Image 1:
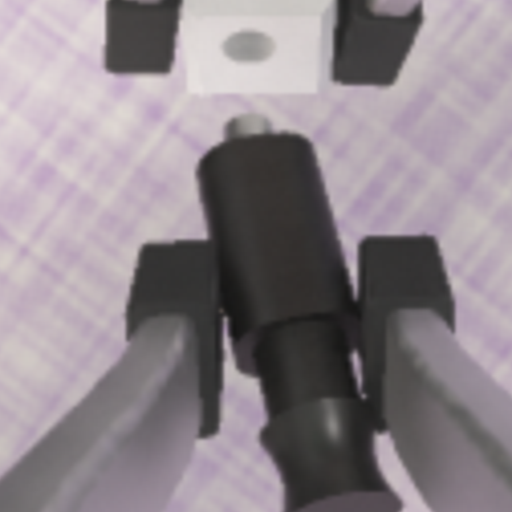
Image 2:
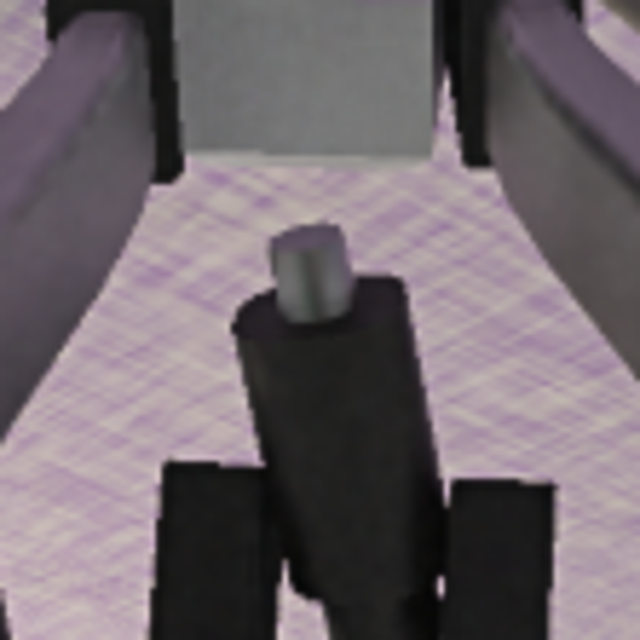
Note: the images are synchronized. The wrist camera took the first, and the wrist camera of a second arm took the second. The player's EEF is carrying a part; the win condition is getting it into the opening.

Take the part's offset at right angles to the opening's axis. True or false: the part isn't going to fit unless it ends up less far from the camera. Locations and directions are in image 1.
True
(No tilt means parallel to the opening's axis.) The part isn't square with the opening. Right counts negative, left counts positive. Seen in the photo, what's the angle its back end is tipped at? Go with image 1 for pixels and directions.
-10°
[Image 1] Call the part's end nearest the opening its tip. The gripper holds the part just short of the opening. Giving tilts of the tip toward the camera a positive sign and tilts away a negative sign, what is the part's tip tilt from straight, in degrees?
-5°
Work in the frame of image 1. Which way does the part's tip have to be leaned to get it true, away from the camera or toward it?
Toward
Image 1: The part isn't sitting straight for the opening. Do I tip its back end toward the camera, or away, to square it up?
Away
